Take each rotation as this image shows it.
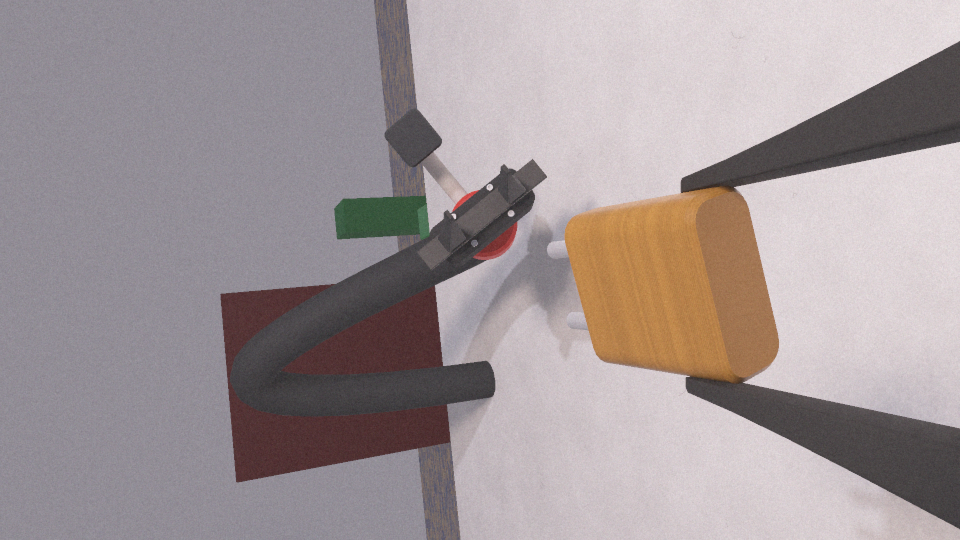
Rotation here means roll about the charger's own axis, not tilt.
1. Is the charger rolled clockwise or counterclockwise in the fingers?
counterclockwise

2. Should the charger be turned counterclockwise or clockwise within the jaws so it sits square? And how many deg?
clockwise, 16°
